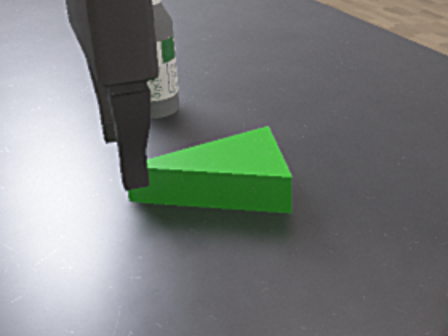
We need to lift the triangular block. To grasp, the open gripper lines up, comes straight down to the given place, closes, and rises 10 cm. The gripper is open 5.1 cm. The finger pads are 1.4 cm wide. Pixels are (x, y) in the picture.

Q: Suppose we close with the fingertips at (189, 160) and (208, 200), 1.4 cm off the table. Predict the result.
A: It's held firmly, and lifts cleanly.
